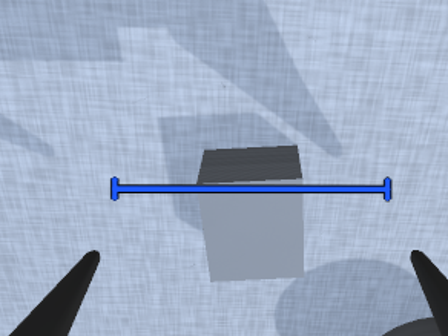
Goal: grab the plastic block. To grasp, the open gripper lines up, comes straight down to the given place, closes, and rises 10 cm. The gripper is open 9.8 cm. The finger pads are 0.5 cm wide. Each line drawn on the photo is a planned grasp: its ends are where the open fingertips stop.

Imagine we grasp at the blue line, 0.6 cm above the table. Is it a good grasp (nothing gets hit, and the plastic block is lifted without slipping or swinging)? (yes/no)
yes
